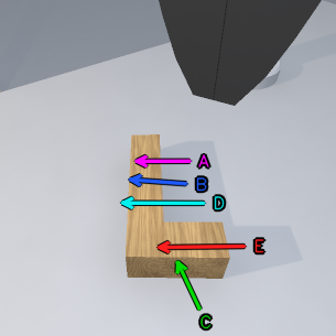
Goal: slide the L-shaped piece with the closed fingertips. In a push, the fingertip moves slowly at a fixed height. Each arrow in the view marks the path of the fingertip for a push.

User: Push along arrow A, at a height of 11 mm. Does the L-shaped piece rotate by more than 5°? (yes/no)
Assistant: yes
